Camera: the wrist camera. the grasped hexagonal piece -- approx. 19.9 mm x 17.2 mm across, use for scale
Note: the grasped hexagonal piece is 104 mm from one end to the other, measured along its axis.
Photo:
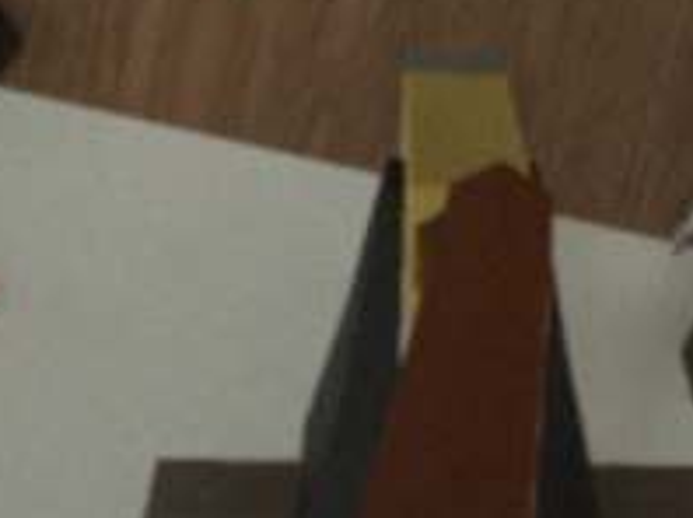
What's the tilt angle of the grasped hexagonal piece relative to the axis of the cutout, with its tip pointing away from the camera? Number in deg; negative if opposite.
3
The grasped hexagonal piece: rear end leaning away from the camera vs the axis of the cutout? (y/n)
no
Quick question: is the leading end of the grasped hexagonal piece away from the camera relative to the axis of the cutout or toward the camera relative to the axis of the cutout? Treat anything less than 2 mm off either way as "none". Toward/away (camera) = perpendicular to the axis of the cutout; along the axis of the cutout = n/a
toward
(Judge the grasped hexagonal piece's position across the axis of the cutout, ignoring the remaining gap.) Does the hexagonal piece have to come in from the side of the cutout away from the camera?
No
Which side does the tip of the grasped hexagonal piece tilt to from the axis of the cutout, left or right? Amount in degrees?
10° right
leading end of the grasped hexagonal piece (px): [500, 218]
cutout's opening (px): [470, 257]
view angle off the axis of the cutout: 30°
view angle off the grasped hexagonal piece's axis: 27°
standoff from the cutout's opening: 9.8 mm
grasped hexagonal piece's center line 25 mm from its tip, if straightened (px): [517, 309]
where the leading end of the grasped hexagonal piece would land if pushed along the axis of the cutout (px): [495, 188]
